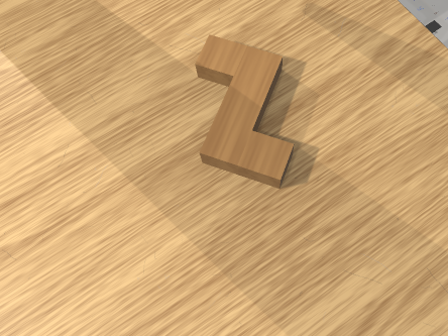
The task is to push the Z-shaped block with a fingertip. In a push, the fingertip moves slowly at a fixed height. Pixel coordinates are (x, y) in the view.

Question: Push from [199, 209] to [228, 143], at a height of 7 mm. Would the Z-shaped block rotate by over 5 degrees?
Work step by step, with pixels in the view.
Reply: In the view, it goes mostly up.
The center of mass is at [243, 108].
The push's line passes through the center of mass.
Pushing up, through the center of mass, slides it with almost no turn.
Answer: No.
